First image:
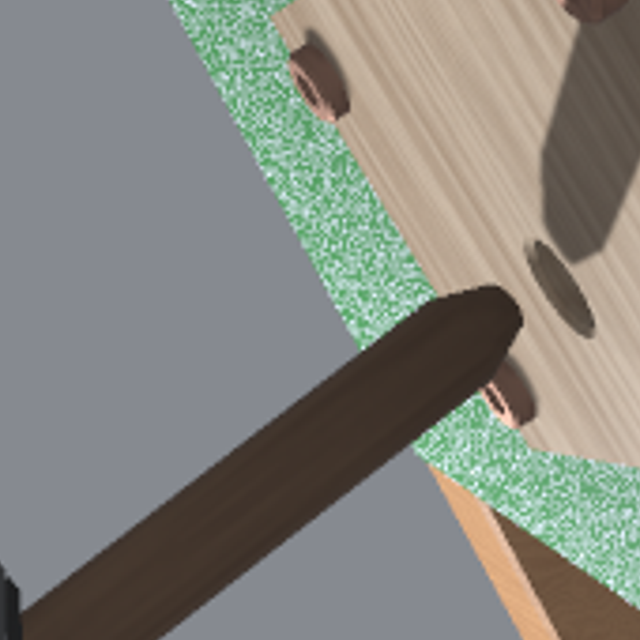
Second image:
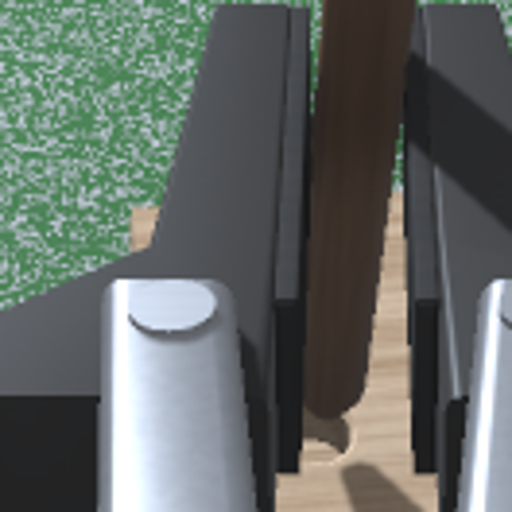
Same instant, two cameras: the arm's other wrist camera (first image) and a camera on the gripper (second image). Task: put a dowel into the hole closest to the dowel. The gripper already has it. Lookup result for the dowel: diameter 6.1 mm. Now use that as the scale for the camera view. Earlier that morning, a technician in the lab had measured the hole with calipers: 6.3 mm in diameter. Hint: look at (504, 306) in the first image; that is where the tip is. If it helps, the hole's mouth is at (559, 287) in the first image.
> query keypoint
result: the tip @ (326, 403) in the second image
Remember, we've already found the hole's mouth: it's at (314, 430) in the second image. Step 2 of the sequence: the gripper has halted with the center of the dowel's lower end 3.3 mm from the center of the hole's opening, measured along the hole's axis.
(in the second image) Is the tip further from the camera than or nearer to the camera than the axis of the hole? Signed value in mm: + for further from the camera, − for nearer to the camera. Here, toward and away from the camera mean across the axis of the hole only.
+0.3
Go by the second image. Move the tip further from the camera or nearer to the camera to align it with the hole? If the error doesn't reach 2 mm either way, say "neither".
neither
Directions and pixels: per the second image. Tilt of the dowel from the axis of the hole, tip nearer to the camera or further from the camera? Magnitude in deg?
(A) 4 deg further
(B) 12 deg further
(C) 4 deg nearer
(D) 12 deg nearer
B
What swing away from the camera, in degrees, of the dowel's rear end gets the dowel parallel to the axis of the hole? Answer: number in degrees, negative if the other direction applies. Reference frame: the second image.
+12
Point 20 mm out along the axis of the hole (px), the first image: (273, 472)
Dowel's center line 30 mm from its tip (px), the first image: (111, 609)
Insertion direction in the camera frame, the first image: [0.84, -0.54, -0.03]
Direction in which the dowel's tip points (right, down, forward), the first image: [0.78, -0.60, 0.16]
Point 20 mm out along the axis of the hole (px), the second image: (331, 263)
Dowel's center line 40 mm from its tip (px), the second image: (357, 117)
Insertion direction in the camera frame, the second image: [-0.08, 0.78, 0.62]
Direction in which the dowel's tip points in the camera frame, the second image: [-0.06, 0.64, 0.76]
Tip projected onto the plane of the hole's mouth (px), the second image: (324, 429)
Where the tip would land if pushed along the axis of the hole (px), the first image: (551, 275)
